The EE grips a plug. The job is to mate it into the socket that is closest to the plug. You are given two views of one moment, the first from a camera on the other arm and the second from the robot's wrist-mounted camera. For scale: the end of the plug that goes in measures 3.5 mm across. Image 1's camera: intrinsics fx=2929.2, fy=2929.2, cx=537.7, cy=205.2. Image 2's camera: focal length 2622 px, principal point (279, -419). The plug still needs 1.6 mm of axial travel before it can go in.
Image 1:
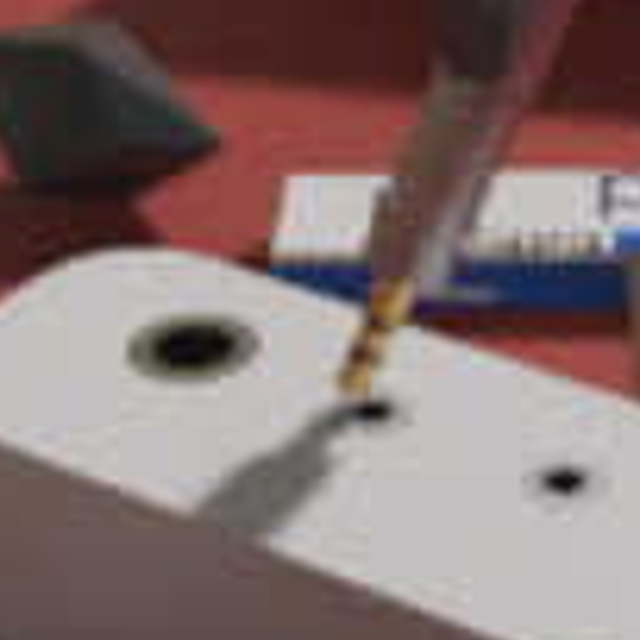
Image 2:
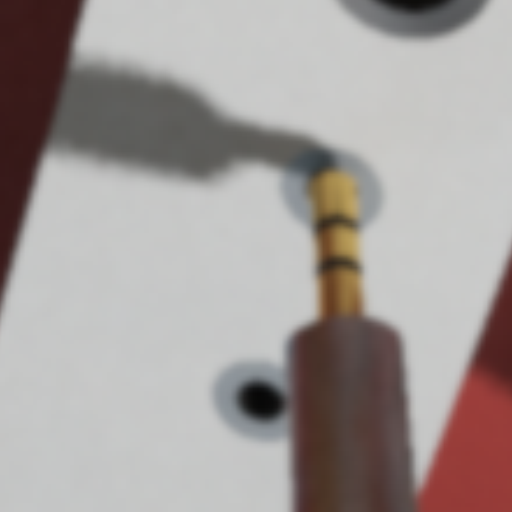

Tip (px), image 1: (349, 392)
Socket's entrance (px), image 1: (371, 412)
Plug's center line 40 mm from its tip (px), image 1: (515, 15)
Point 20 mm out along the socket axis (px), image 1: (361, 222)
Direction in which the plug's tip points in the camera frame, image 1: [-0.38, 0.84, 0.37]
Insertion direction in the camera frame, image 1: [0.02, 0.88, 0.48]
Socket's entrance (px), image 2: (331, 191)
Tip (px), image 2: (332, 179)
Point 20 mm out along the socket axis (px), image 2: (285, 362)
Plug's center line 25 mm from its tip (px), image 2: (353, 492)
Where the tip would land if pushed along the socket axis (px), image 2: (335, 167)
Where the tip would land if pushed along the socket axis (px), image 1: (350, 406)
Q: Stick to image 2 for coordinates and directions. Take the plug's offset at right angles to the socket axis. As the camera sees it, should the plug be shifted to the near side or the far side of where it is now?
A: the far side
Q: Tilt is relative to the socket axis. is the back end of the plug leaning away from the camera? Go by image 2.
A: yes
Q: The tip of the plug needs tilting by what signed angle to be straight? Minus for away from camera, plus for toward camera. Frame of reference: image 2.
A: -18.3°
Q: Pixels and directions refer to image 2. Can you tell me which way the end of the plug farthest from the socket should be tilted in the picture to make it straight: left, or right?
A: Left
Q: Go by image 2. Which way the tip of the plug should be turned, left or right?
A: It should be turned to the right.
